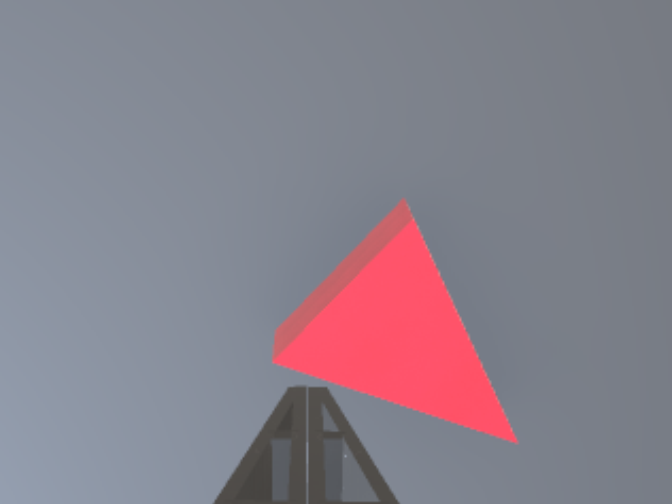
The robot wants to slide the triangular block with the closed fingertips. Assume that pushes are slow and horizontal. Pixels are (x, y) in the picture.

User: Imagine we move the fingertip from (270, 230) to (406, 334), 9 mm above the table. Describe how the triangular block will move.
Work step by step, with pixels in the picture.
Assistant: In the picture, it goes mostly right.
The center of mass is at (398, 329).
The push's line passes through the center of mass.
Pushing right, through the center of mass, slides it with almost no turn.
Answer: It slides along with almost no turn.
